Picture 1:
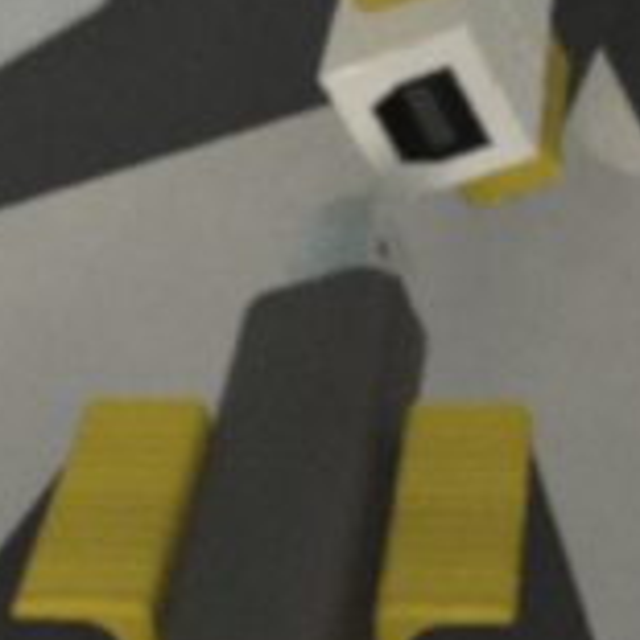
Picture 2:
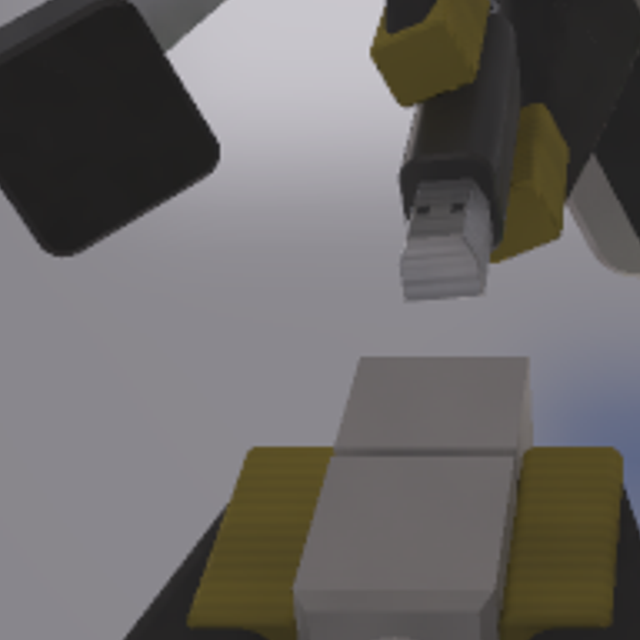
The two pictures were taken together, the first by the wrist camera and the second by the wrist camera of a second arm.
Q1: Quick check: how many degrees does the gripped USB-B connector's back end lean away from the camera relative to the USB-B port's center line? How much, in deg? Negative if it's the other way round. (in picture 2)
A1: 1

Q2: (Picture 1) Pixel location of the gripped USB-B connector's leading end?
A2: (356, 237)

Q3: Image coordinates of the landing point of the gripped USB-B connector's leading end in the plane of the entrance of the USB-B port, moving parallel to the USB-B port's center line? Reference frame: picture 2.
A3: (409, 394)

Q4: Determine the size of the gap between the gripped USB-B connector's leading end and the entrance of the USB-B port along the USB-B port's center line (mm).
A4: 20 mm

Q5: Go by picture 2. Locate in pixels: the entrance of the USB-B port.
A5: (450, 419)

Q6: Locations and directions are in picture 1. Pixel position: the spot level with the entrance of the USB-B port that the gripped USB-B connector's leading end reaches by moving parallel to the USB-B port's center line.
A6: (384, 99)

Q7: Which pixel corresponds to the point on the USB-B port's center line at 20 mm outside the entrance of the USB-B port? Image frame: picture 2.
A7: (475, 294)

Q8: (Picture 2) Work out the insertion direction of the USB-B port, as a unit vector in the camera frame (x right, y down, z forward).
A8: [0.00, 0.43, -0.90]

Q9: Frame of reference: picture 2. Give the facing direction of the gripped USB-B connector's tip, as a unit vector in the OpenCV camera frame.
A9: [0.03, 0.42, -0.91]

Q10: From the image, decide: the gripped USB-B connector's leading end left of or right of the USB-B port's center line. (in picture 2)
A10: Left

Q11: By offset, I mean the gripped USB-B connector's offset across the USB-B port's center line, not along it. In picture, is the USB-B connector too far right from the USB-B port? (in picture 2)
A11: No

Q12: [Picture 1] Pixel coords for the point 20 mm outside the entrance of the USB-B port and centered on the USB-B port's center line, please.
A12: (405, 256)

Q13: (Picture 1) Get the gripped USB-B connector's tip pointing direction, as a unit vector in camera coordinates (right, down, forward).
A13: [0.01, -0.45, 0.89]

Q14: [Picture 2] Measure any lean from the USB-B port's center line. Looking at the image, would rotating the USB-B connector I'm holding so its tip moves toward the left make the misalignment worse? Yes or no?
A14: No

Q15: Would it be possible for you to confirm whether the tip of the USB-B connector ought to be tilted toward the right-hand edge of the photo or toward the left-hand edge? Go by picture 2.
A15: It ought to be tilted toward the left-hand edge.

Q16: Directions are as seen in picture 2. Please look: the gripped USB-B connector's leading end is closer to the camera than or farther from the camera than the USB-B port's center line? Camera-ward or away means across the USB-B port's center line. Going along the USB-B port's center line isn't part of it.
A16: Closer

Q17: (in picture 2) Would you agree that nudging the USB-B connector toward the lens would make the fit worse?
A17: Yes

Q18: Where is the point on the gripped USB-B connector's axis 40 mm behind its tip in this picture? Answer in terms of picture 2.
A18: (473, 91)

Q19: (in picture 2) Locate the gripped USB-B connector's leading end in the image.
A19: (439, 269)

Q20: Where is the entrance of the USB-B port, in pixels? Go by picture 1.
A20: (428, 120)

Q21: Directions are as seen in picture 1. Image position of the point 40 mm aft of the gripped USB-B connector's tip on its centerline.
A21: (280, 590)
